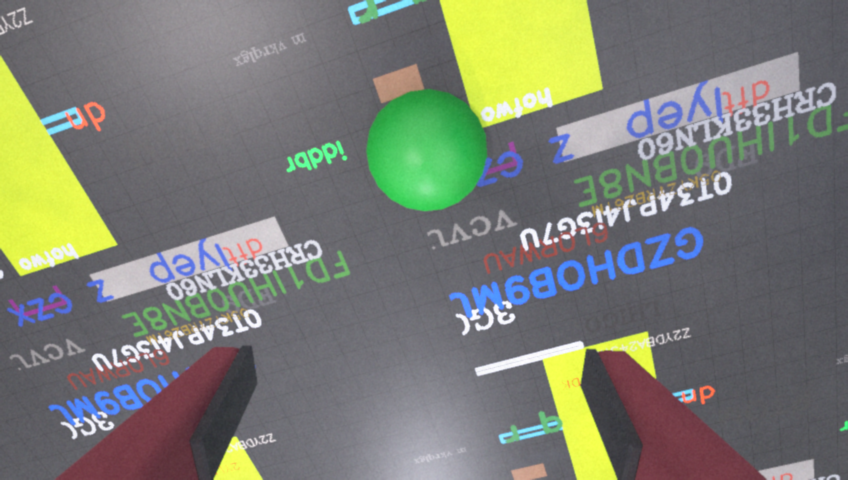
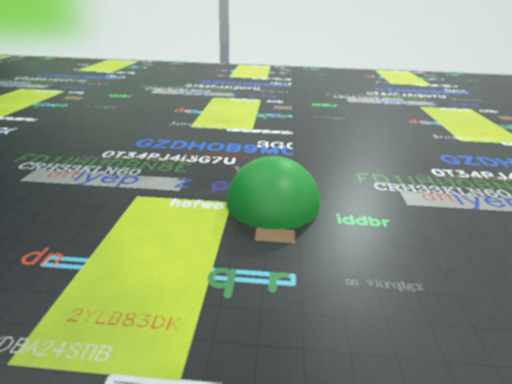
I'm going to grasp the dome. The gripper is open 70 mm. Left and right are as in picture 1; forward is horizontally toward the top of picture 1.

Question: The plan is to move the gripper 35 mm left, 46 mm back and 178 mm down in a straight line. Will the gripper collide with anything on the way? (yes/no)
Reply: yes
